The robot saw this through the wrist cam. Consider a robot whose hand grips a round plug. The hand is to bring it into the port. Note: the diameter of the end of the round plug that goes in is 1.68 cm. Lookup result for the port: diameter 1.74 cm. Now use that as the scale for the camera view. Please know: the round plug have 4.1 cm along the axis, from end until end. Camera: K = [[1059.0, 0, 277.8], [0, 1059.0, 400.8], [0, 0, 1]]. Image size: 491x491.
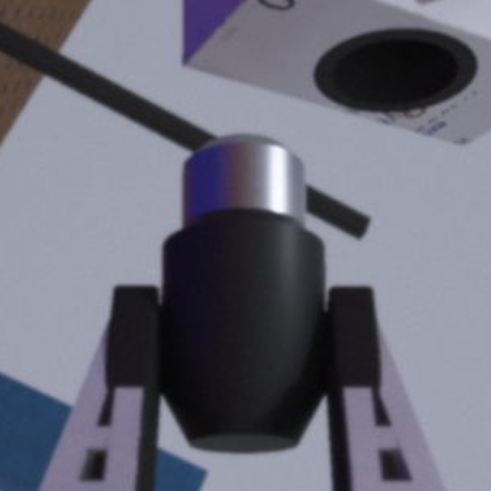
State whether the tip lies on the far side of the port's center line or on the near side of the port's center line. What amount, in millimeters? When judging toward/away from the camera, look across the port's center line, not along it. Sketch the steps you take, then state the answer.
Tip at [243, 153], port at [394, 73]
Gap along the axis ≈ 10.9 mm
Pushed straight in, it lands at [243, 81]
Its miss has a component of 3.3 px to the far side
Scale that way ≈ 3.7 px/mm
Offset = 3.3 / 3.7 = 0.9 mm
=> far side, 0.9 mm
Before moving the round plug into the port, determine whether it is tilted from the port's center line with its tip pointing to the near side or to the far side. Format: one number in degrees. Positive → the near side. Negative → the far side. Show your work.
Tip at [243, 153]
30 mm back along its center line: [243, 365]
If it were straight, that would be at [243, 365]
The difference has a component of 0.0 px to the near side
At about 1.98 px/mm, that's 0.0 / 1.98 = 0.0 mm
Its rear end leans asin(0.0 / 30) = 0° that way
=> 0
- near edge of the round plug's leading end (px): [240, 133]
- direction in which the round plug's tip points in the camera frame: [-0.01, -0.98, 0.22]
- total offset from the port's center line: 21.0 mm
